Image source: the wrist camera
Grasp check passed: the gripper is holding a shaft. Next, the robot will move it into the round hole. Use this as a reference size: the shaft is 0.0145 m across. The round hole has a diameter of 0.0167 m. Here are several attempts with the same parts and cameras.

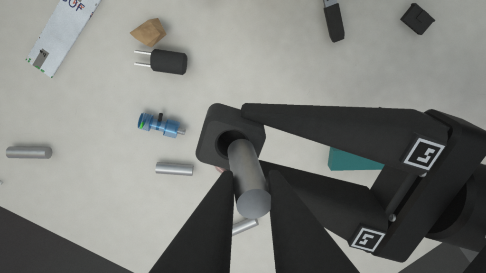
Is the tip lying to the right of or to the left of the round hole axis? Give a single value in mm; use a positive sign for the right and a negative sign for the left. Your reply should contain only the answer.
5
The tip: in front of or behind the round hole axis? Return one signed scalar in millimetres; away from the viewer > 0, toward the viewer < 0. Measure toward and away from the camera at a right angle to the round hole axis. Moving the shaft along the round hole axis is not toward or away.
2
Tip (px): [240, 151]
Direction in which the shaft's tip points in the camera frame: [-0.12, -0.41, 0.90]

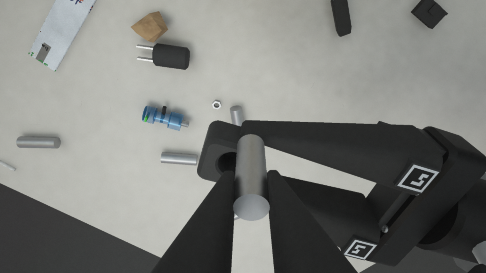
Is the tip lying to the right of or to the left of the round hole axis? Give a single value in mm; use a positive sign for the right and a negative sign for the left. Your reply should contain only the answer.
10
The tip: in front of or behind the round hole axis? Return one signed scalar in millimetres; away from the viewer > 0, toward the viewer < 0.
-15
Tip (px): [250, 145]
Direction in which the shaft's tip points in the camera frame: [0.02, -0.51, 0.86]

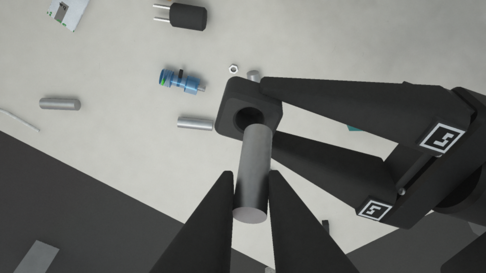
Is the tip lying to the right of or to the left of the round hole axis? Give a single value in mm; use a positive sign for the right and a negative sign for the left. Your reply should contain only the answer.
5
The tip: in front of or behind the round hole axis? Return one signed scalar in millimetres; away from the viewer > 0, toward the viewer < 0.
-3
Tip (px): [258, 133]
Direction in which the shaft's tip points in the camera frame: [0.12, -0.74, 0.67]
